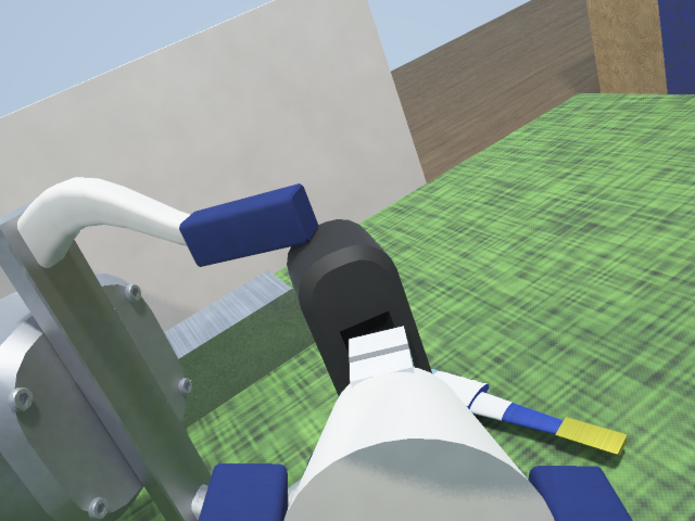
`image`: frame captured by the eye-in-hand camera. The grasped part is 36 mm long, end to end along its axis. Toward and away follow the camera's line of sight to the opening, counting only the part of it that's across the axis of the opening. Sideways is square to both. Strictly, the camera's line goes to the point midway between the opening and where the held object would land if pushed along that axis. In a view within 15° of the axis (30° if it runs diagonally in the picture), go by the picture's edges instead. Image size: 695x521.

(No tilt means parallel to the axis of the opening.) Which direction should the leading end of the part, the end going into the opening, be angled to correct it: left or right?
left
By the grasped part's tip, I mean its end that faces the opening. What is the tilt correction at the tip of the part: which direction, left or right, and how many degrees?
Left, 11°
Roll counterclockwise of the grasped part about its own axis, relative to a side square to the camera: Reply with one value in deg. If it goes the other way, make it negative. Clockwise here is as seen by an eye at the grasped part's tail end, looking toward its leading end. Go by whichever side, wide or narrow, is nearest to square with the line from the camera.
6
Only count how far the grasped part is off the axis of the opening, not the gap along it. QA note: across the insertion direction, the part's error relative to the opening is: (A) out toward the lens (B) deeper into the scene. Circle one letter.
A
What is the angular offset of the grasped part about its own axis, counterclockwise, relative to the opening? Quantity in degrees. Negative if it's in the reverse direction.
-4
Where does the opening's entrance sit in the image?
(385, 377)
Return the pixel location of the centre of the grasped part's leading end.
(393, 391)
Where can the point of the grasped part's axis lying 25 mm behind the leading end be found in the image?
(409, 497)
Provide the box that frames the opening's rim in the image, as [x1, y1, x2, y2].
[339, 310, 427, 438]
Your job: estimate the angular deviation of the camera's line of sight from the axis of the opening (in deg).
35°
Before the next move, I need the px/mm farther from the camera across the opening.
4.3
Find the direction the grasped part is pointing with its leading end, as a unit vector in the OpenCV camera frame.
[-0.01, -0.36, 0.93]
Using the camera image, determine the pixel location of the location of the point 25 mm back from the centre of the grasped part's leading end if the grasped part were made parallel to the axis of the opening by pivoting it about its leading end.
(446, 490)
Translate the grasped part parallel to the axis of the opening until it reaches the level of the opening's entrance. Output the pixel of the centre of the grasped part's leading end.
(380, 367)
